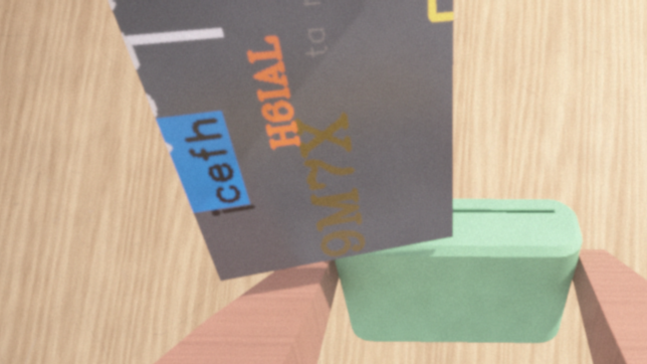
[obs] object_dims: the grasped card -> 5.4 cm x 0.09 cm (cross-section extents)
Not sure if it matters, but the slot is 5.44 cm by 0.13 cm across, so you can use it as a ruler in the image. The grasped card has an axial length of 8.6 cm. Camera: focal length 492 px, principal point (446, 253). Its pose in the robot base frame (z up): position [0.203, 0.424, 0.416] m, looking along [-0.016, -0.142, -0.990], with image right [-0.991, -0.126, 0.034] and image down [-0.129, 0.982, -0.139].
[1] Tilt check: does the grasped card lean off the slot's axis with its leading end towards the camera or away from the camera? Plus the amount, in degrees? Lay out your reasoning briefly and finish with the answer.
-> If it were straight, the grasped card would be seen about 45° from end-on
It's seen about 51° from end-on
Its back end leans 51 - 45 = 6° away from the camera, so its leading end points towards the camera
=> Towards, 6°

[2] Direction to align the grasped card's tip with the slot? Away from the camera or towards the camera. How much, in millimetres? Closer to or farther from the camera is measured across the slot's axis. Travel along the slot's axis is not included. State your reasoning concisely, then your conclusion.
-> Leading end at (342, 257), slot at (453, 210)
Gap along the axis ≈ 4.4 mm
Pushed straight in, it lands at (345, 270)
Its miss has a component of 49.0 px towards the camera
Scale that way ≈ 2.7 px/mm
Offset = 49.0 / 2.7 = 18.1 mm
=> Away, 18.1 mm

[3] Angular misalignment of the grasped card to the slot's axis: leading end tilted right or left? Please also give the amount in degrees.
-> Left, 1°

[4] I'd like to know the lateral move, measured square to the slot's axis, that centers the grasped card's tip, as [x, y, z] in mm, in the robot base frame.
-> [-24.3, -20.9, -11.8]

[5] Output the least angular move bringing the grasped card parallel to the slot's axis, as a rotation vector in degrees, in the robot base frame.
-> [-6, -1, 0]

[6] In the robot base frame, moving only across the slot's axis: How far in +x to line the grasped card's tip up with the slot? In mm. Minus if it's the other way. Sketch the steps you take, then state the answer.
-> Move right ≈ 28.9 mm, along [-0.97, -0.23, -0.04]
Move away from the camera ≈ 18.2 mm, along [0.21, -0.78, -0.59]
x: 28.9 × -0.97 + 18.2 × 0.21 = -24.2 mm
=> -24.2

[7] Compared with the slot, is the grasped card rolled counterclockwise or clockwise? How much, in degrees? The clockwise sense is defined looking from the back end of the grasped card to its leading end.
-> Counterclockwise, 18°
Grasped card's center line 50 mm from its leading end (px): (301, 31)
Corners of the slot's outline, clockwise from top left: (358, 208), (549, 209), (550, 212), (357, 211)
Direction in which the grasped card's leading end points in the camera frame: [0.01, 0.77, 0.63]
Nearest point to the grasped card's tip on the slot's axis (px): (453, 197)
